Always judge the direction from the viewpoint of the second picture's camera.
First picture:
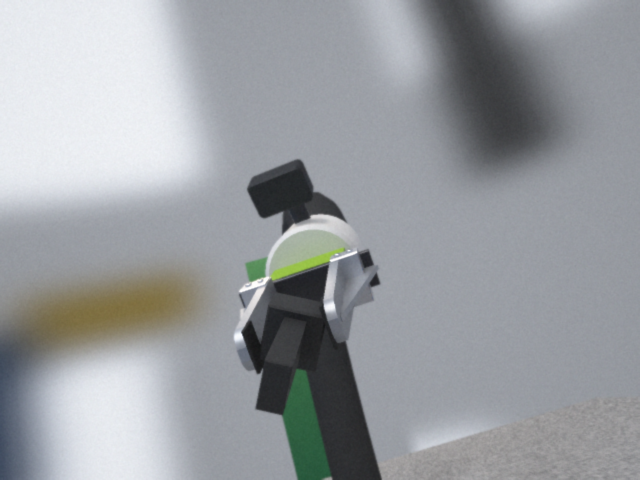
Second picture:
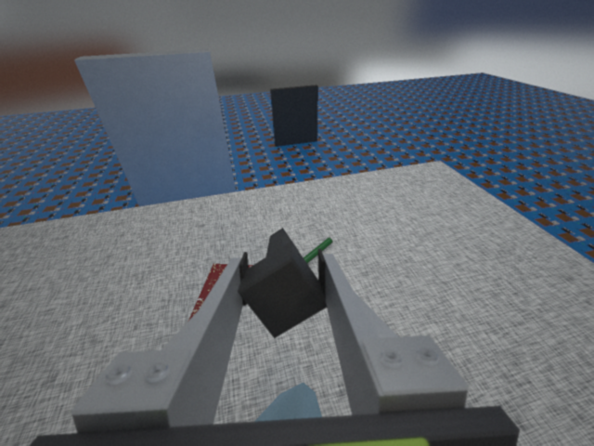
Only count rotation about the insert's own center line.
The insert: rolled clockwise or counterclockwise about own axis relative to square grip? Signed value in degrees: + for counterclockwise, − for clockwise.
31.0
